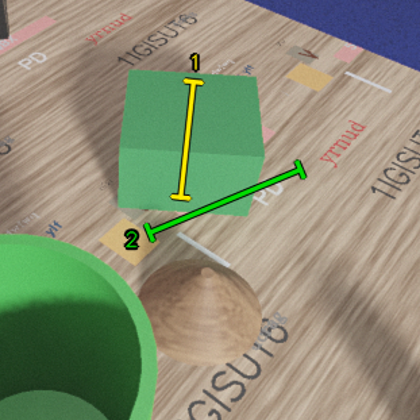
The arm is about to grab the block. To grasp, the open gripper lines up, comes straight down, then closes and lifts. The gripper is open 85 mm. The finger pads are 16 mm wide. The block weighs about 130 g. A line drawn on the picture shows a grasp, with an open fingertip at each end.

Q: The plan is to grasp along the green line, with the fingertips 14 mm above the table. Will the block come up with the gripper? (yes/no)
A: no
